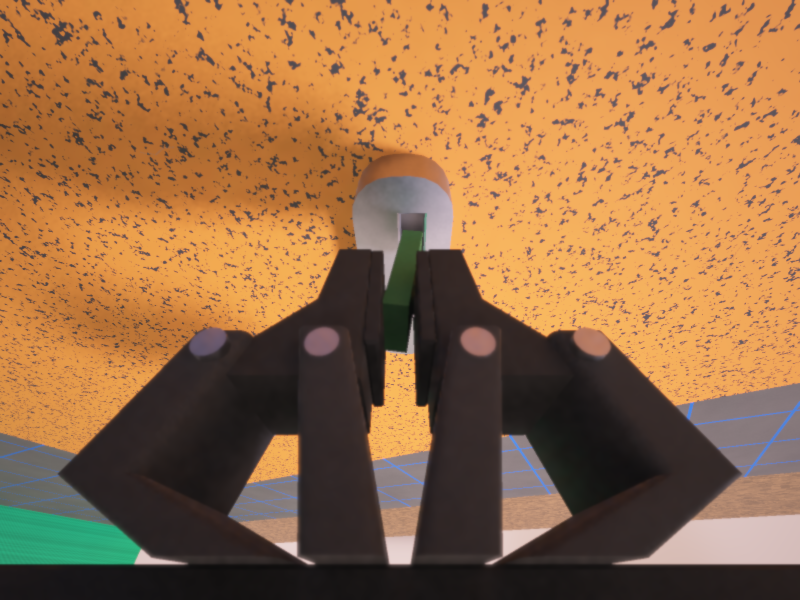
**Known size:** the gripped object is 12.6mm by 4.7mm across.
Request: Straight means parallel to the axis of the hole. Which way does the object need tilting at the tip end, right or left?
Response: Left
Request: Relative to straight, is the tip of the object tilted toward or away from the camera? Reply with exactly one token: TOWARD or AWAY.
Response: AWAY
